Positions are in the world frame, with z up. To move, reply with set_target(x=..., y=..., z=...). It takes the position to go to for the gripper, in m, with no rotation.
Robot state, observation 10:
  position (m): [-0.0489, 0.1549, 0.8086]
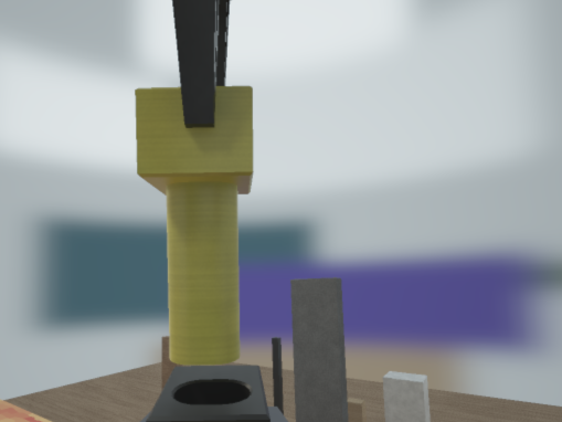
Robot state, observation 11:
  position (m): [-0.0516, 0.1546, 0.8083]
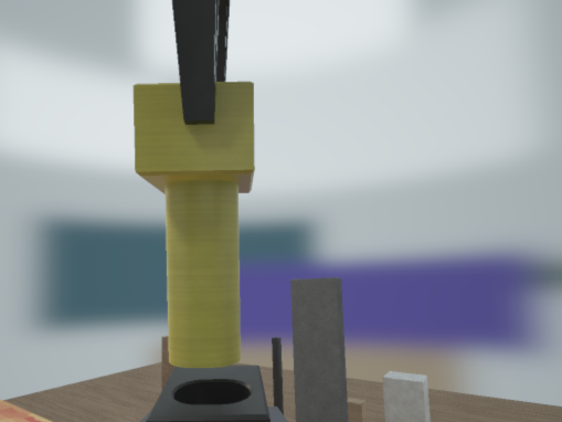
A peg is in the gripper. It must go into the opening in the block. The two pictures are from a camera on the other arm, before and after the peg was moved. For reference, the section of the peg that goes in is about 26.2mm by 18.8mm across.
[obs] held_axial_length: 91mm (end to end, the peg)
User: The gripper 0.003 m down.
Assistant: set_target(x=-0.0516, y=0.1546, z=0.8053)

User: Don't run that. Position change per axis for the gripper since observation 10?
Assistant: [-0.0027, -0.0003, -0.0003]
